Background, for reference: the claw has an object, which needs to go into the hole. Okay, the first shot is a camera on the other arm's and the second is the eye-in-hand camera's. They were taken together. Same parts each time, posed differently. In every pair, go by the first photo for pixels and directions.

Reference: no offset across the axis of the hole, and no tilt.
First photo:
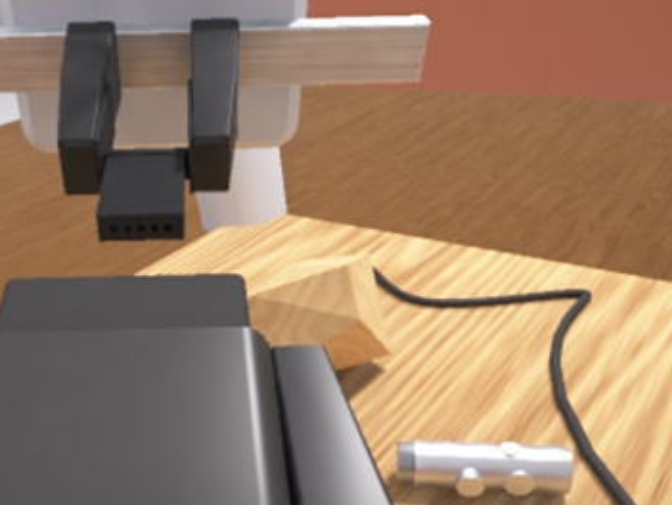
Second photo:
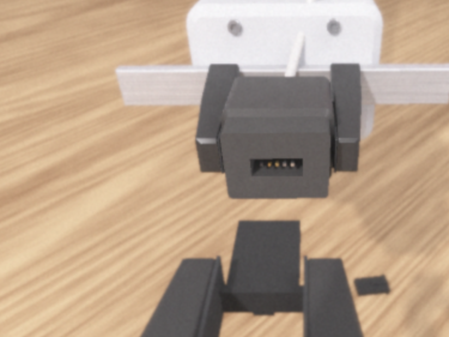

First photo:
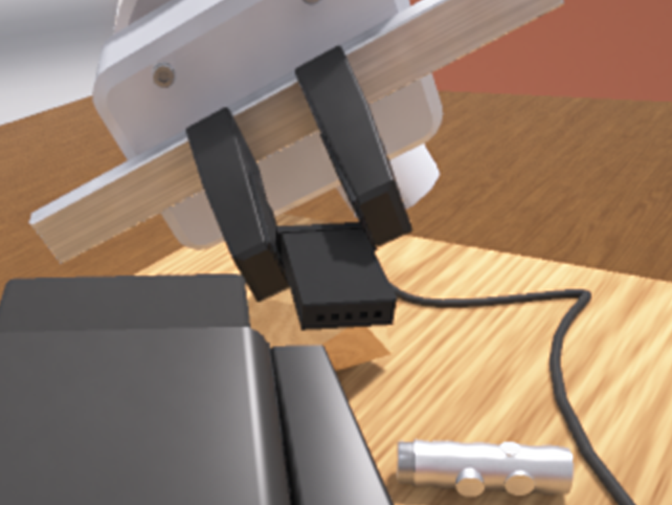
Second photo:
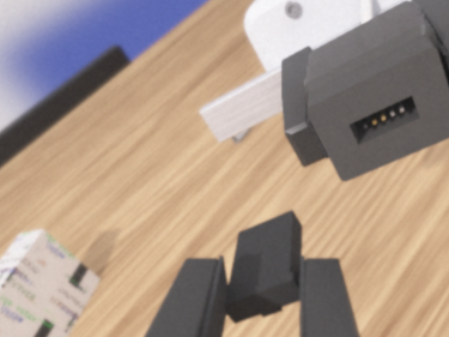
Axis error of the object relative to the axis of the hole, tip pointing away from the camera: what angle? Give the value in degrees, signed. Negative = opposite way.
-2
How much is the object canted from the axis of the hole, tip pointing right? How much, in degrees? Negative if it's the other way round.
2
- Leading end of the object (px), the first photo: (349,316)
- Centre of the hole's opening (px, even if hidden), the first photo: (130,341)
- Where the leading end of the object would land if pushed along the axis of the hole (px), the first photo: (366,374)
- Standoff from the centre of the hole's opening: 12.3 mm

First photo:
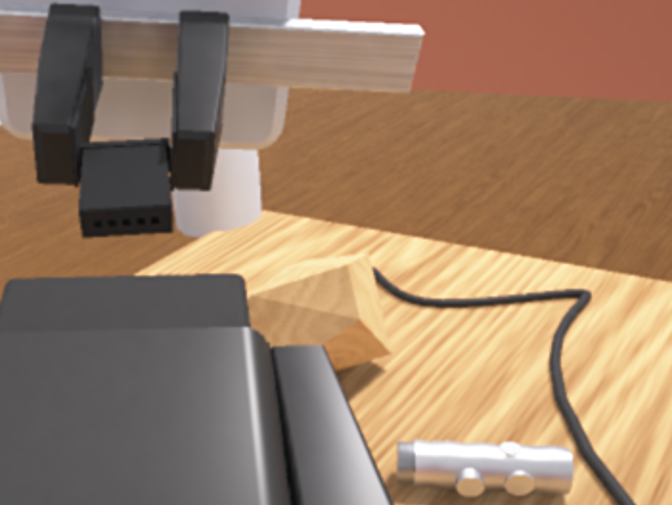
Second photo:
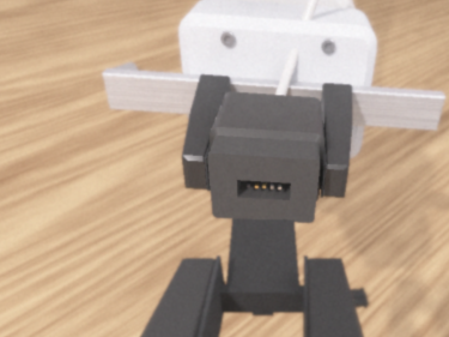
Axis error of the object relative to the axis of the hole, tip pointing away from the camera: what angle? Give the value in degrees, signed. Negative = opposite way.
-1
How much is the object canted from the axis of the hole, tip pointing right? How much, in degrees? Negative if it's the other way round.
4
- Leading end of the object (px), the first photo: (126,222)
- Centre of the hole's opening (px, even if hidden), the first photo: (130,341)
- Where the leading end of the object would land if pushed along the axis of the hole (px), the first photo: (115,314)
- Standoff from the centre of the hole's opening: 21.6 mm

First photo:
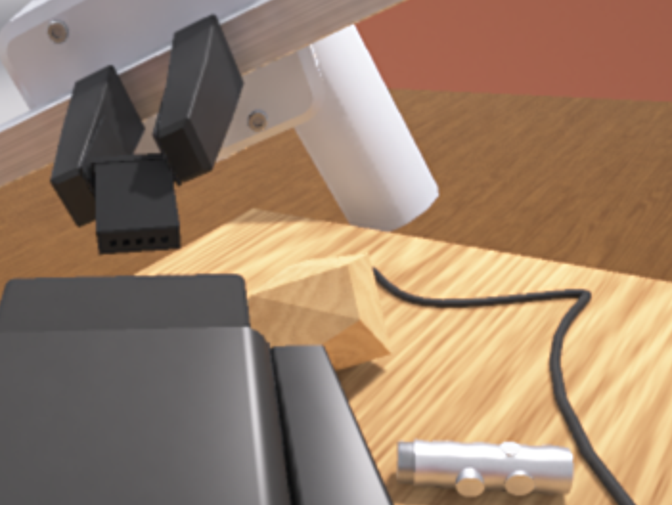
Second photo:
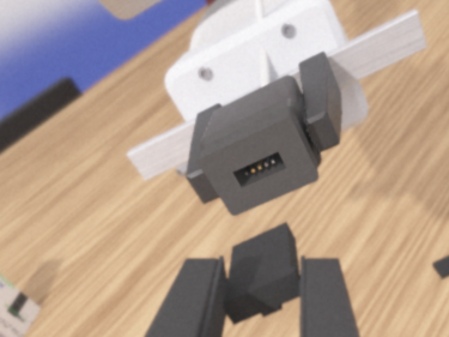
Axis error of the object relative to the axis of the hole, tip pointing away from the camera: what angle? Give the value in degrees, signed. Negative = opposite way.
4
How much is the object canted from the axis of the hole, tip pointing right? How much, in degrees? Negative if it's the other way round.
6
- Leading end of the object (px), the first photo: (139,241)
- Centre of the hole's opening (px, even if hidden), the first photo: (130,341)
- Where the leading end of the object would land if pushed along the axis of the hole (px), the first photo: (127,366)
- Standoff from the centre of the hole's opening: 30.0 mm
